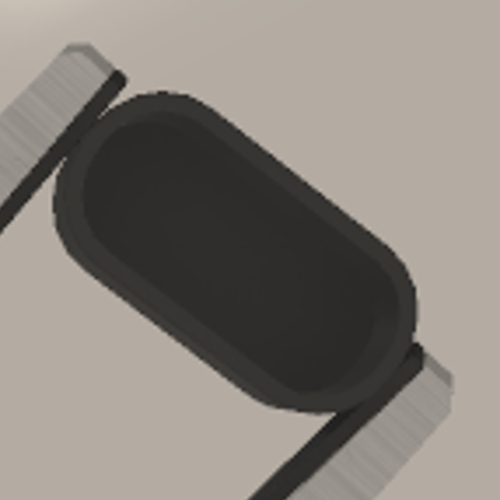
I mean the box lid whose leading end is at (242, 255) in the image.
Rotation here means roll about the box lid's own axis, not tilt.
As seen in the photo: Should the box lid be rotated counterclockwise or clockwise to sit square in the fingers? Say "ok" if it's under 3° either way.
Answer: Clockwise
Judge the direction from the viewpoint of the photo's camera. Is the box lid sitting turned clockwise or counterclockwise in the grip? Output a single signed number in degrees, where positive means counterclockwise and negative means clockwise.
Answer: 4
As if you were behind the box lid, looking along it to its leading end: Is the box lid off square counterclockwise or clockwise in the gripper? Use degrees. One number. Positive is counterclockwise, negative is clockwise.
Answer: -4
